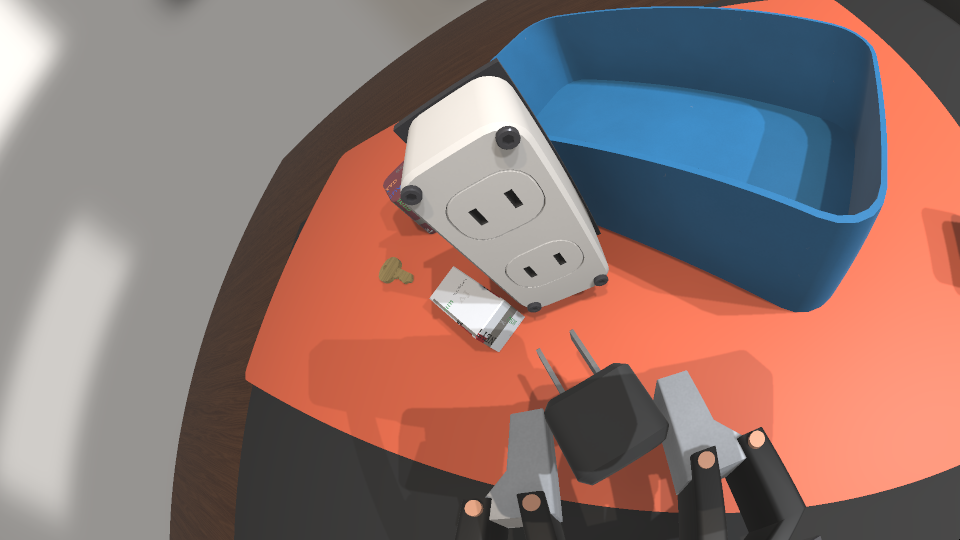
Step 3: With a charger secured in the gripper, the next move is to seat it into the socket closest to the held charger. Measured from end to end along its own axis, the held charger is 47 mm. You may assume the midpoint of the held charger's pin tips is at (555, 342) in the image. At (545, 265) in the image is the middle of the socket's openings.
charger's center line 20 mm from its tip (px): (585, 390)
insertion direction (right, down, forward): [-0.08, -0.79, 0.61]
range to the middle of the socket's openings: 13.3 cm
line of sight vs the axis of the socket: 54 deg
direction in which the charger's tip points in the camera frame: [-0.35, -0.63, 0.69]
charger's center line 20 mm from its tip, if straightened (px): (566, 399)
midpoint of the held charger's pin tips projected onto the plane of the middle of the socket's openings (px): (539, 268)

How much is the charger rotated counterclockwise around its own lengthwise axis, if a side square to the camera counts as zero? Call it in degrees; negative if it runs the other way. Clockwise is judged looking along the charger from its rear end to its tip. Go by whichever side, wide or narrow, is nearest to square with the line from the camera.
-6

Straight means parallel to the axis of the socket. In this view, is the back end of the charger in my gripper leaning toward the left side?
No

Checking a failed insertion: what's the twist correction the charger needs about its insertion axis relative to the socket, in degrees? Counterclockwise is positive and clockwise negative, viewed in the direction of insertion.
15°

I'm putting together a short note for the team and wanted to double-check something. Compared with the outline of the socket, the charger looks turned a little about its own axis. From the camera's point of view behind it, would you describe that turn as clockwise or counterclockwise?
Clockwise

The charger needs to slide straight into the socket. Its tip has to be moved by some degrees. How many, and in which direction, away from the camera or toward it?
4 degrees, toward the camera.

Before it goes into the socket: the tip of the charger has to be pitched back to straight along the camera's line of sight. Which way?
Toward the lens
